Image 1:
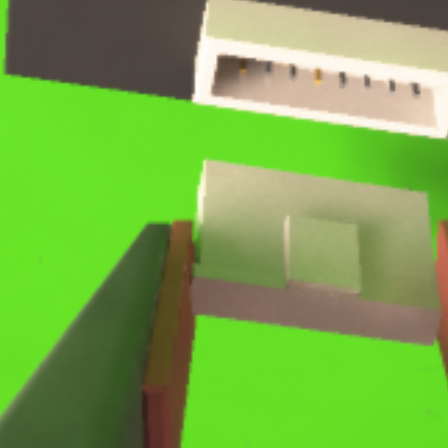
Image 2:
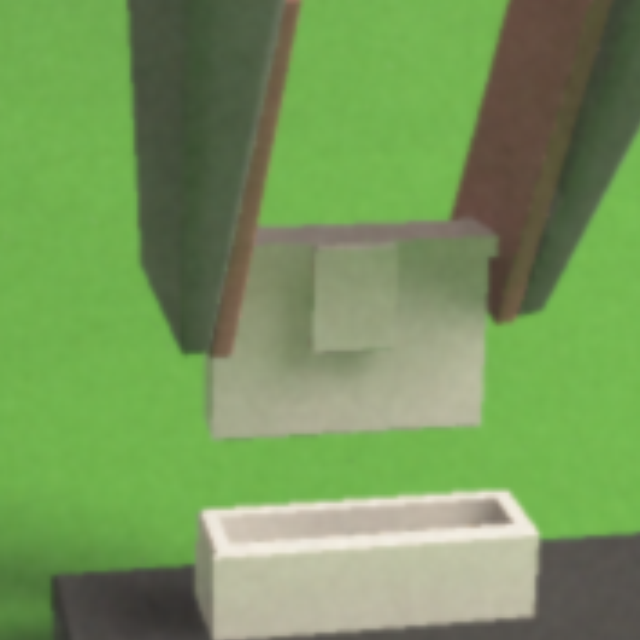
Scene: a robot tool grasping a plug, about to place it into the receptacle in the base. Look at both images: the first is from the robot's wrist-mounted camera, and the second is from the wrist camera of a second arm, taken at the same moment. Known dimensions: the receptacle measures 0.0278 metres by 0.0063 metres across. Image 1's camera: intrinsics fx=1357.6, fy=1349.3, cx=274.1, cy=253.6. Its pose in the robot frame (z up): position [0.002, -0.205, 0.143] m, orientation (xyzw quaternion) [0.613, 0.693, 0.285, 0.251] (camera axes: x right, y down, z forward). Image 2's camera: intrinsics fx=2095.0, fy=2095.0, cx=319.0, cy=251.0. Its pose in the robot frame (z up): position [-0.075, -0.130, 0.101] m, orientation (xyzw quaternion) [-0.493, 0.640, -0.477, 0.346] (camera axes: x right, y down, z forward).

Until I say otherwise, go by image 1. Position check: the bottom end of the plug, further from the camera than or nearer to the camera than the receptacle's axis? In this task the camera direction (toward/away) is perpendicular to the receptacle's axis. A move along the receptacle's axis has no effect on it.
further
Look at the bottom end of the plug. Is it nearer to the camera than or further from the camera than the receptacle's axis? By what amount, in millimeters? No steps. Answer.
10.9 mm further
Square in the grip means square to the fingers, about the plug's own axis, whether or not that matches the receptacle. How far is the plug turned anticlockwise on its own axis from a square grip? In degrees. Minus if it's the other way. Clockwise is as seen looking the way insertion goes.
-12
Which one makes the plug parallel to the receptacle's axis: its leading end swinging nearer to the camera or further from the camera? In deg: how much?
0°
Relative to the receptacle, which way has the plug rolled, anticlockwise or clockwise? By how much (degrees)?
1° clockwise
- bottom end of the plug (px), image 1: (312,191)
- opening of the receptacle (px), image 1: (330,91)
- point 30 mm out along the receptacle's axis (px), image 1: (339,272)
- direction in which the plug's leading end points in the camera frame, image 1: [0.00, -0.71, 0.71]
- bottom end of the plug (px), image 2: (342,423)
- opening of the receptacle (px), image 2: (366,520)
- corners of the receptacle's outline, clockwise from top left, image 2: (217,516), (496,497), (515,524), (229,544)
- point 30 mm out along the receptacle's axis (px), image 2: (378,219)
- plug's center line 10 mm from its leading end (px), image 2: (345,329)
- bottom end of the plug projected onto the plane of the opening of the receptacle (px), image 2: (340,472)
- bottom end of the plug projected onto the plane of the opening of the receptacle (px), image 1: (311,162)
